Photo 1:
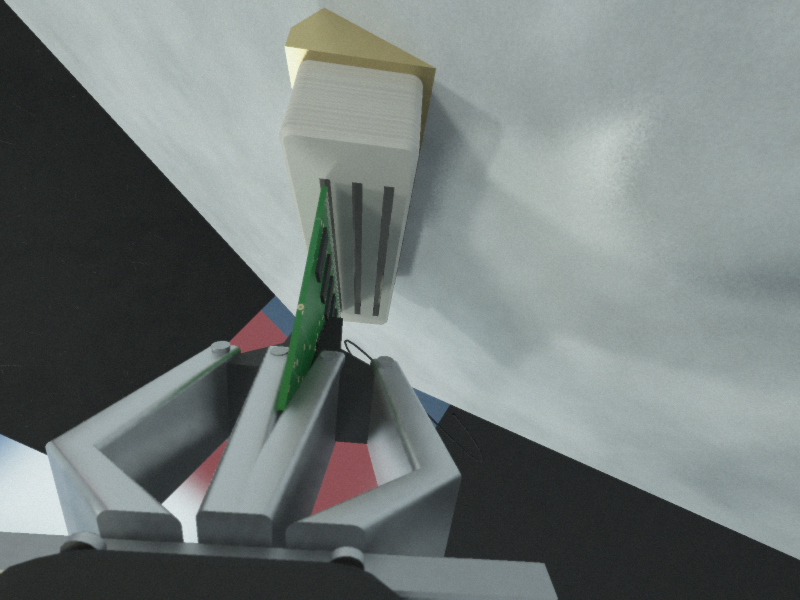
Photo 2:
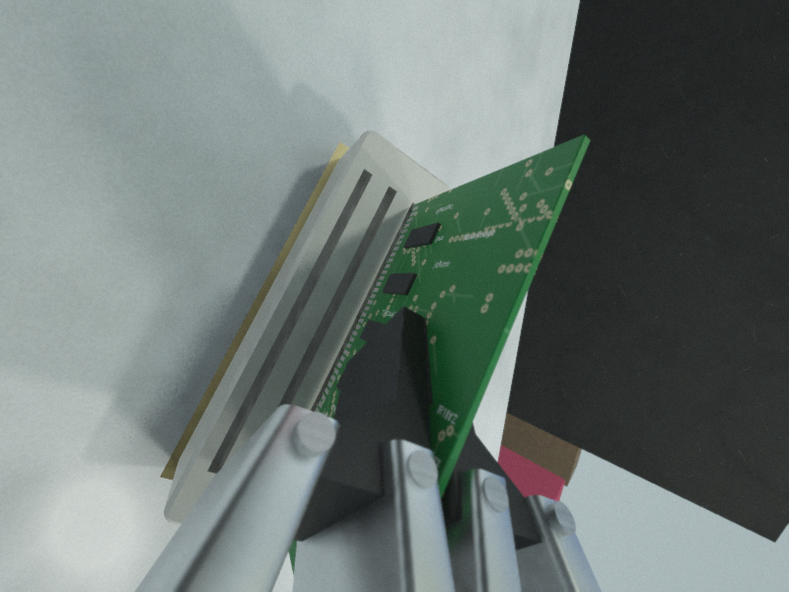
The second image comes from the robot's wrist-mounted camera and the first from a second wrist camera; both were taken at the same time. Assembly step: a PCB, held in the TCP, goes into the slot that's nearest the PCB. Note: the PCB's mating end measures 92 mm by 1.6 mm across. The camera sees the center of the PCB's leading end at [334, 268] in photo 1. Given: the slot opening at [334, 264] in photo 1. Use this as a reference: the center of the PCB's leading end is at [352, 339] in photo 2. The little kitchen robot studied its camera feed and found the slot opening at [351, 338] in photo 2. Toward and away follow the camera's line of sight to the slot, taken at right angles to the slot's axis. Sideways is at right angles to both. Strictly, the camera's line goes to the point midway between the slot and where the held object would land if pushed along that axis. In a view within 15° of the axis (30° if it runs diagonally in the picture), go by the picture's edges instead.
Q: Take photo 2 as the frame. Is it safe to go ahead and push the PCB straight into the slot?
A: Yes. It's lined up and straight, so guide it straight in.
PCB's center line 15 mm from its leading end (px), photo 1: [328, 303]
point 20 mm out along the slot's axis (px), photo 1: [326, 311]
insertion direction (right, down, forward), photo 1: [0.07, -0.90, 0.43]
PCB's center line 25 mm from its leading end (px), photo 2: [384, 355]
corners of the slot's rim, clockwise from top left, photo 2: [411, 204], [418, 209], [283, 487], [273, 485]
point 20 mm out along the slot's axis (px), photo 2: [374, 350]
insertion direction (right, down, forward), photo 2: [-0.40, -0.05, 0.91]
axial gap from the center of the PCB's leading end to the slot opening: 1.7 mm
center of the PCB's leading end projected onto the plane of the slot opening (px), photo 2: [350, 338]
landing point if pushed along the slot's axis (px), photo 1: [334, 264]
